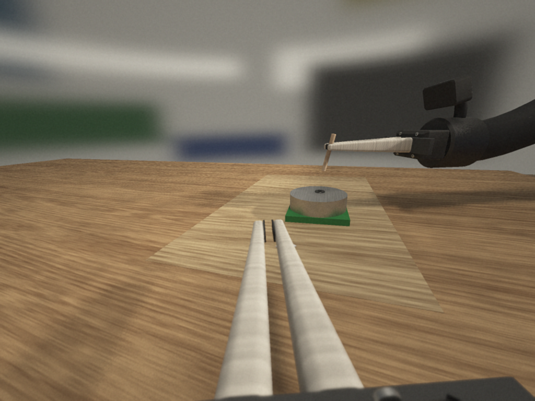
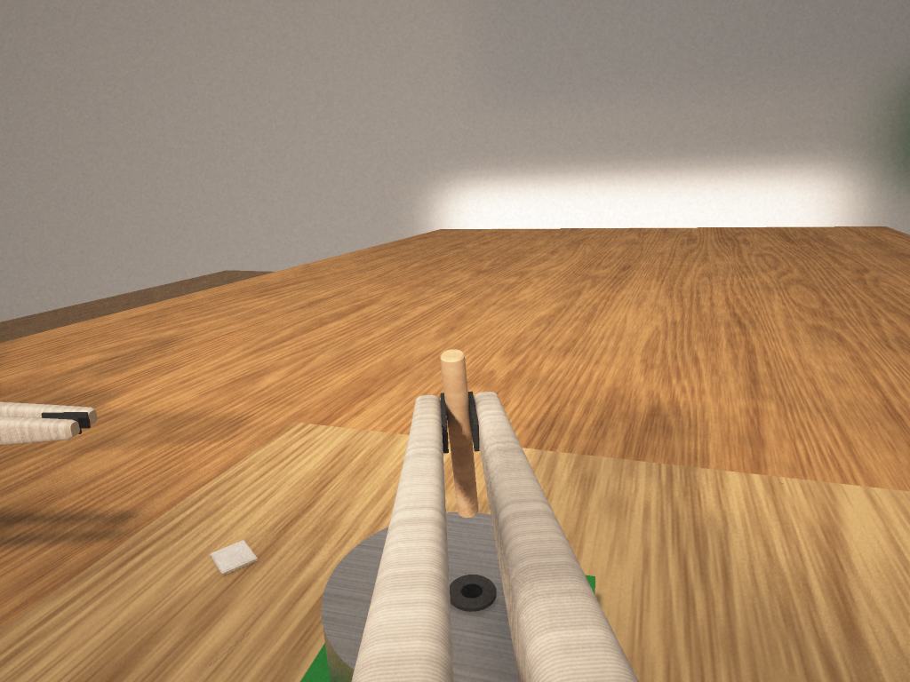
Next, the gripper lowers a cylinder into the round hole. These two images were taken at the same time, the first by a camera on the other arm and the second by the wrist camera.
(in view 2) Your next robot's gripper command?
Tilt the cylinder's tail end 2 degrees right and 12 degrees away from the camera, pivoting on its bottom. Shift the cylinder 3.8 mm away from the camera. Then guide it straight in.
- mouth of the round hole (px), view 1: (319, 190)
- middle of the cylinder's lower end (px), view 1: (323, 170)
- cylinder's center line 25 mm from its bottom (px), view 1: (328, 154)
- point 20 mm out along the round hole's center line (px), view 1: (320, 178)
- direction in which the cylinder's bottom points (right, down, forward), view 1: [-0.19, 0.92, 0.34]
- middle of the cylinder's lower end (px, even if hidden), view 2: (468, 511)
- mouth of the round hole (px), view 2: (471, 589)
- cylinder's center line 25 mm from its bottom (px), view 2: (461, 444)
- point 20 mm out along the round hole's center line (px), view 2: (469, 534)
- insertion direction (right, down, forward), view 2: [0.04, 0.96, 0.28]
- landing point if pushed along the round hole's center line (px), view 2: (472, 598)
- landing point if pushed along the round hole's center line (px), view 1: (322, 190)
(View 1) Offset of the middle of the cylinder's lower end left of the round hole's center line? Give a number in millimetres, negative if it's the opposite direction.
-3.7
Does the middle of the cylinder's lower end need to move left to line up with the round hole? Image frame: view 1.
yes
